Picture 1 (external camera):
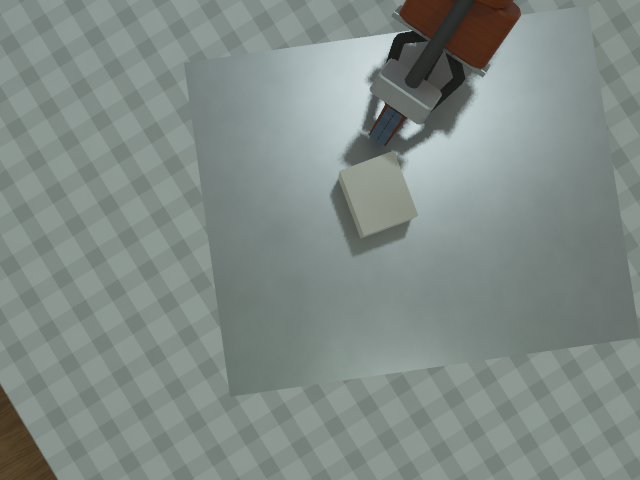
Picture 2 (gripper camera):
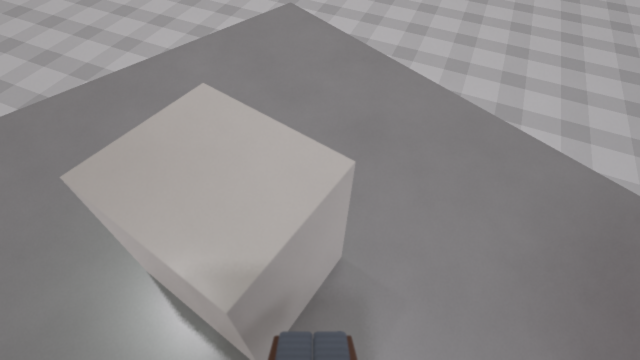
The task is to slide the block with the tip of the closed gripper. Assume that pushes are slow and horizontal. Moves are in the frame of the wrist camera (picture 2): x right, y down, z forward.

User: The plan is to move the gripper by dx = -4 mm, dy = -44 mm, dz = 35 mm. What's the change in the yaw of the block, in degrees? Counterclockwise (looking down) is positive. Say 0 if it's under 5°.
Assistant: 26

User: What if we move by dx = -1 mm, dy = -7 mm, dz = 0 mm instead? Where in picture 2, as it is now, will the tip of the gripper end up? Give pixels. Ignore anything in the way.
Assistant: (309, 331)

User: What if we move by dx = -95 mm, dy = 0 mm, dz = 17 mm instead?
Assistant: (12, 330)
